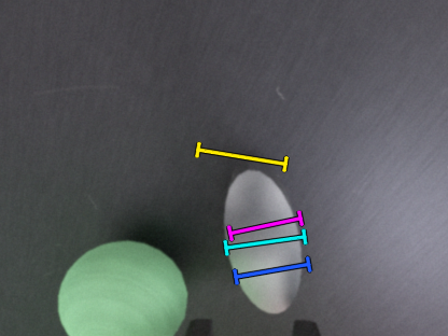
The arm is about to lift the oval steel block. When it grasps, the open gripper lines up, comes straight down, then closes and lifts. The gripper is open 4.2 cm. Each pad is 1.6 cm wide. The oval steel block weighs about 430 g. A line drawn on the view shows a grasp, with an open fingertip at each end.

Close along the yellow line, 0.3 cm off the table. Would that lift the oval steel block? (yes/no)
no
